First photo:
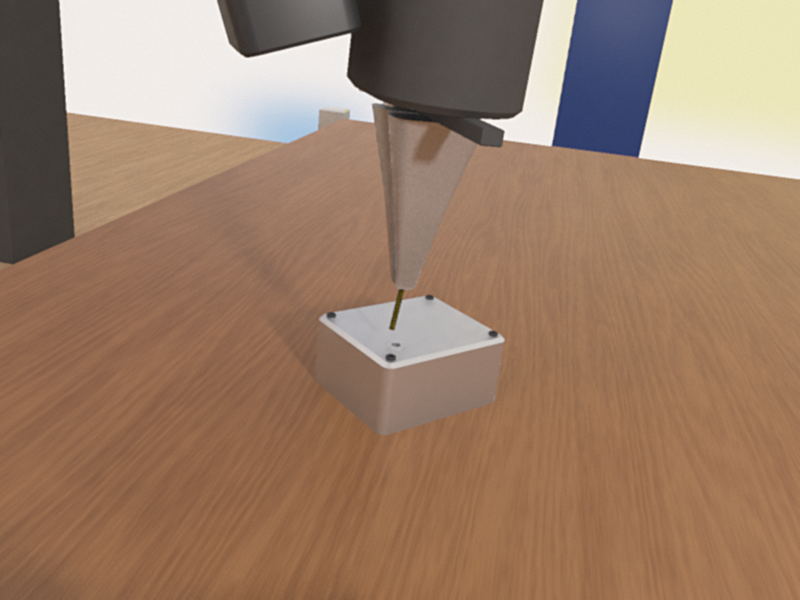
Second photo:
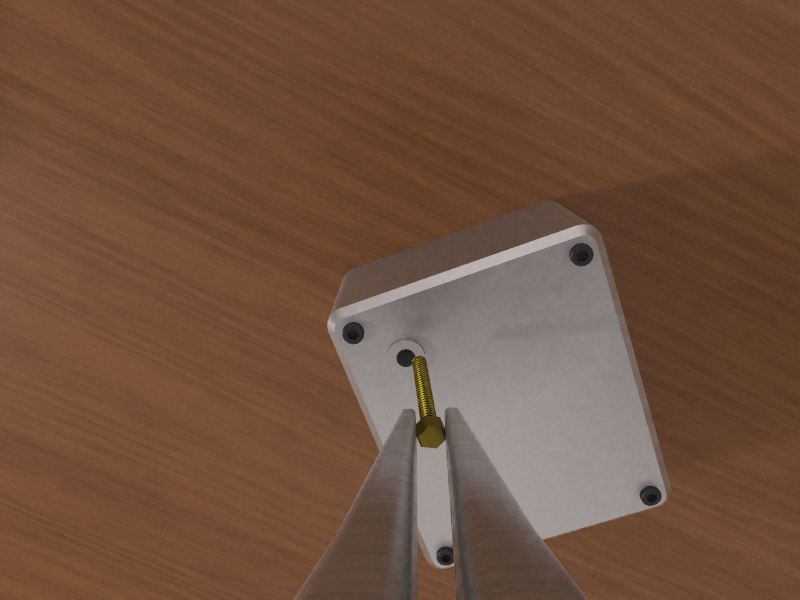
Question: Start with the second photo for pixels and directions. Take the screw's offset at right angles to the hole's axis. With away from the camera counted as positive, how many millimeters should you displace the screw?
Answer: 2.0 mm
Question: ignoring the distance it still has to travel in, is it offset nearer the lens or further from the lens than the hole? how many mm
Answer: nearer the lens, 2.0 mm
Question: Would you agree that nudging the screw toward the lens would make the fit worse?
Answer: Yes
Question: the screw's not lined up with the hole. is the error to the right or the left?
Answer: to the right
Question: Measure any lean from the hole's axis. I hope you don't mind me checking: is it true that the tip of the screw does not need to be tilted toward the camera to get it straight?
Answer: Yes
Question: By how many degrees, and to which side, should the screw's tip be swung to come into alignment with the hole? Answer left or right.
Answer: 3.9 degrees, right
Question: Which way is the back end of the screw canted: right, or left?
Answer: It's canted right.
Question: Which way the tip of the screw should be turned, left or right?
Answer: It should be turned to the right.
